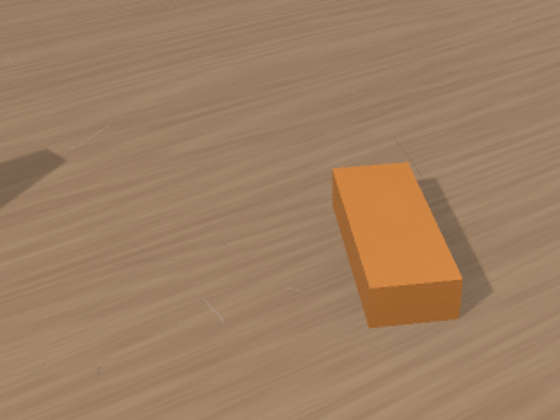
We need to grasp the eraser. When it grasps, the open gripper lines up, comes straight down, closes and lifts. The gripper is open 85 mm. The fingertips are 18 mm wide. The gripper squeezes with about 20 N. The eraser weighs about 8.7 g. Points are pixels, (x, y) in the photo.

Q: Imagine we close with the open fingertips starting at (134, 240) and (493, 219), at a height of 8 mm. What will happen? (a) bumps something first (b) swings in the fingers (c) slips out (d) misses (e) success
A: e
